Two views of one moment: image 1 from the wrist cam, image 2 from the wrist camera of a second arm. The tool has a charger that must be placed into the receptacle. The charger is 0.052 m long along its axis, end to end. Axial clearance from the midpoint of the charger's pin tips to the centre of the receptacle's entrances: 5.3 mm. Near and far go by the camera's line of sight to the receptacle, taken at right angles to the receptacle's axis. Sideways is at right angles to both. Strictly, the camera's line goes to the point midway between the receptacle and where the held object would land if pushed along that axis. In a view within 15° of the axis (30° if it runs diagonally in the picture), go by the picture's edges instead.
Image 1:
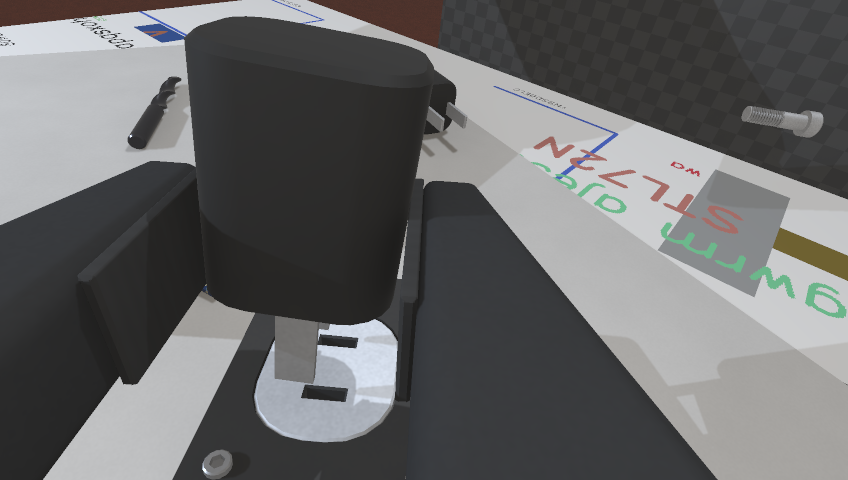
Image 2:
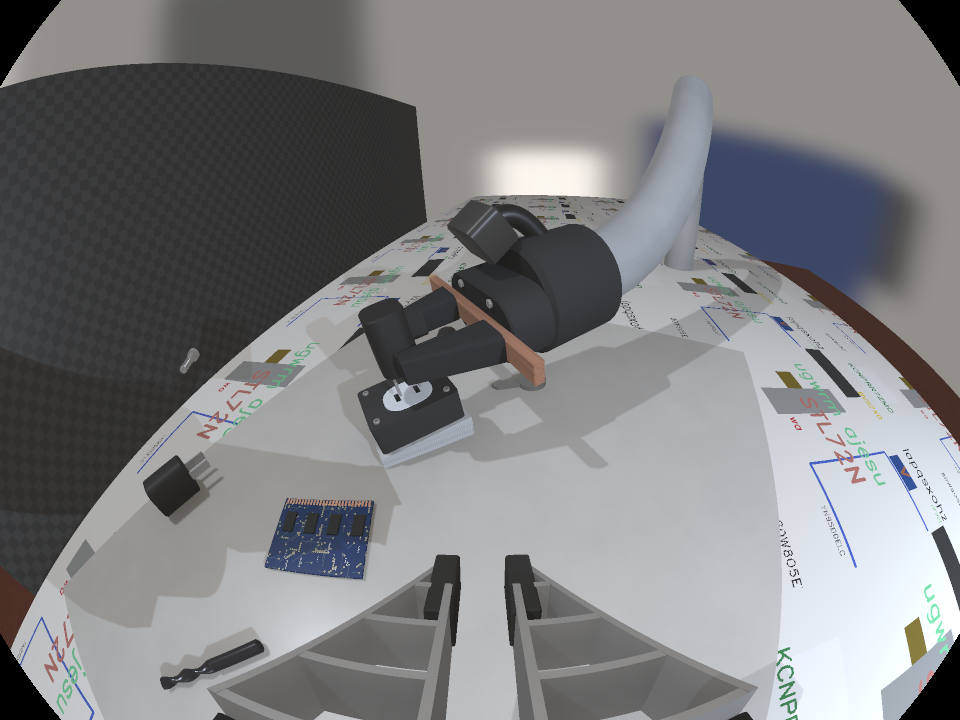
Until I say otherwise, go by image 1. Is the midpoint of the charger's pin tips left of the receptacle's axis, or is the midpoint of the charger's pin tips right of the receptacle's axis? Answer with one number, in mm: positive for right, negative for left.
-4.9
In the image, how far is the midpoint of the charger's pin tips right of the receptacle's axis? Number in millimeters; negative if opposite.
-4.9
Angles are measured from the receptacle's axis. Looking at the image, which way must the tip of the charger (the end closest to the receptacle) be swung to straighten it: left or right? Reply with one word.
right
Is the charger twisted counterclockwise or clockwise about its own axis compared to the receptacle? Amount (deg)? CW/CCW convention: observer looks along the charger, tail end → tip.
0 degrees
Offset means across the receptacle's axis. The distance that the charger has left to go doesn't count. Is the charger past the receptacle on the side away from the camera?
No
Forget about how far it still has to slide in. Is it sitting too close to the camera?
Yes
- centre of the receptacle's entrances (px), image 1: (331,365)
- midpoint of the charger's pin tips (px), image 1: (304,351)
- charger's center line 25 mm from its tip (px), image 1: (311,232)
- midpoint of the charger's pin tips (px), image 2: (409,389)
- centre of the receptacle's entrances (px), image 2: (406,393)
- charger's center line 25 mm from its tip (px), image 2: (395,353)
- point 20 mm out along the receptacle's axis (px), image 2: (396,366)
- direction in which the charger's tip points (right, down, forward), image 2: [0.20, 0.83, 0.53]
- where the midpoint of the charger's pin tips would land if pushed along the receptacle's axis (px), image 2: (412,395)
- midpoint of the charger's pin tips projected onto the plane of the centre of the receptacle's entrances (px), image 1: (305,371)
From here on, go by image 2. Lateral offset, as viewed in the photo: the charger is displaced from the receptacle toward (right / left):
Right
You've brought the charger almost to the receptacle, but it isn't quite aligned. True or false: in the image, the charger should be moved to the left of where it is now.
True
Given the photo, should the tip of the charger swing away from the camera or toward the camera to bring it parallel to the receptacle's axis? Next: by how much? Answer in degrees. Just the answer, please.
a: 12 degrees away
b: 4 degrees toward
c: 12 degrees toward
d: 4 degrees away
d
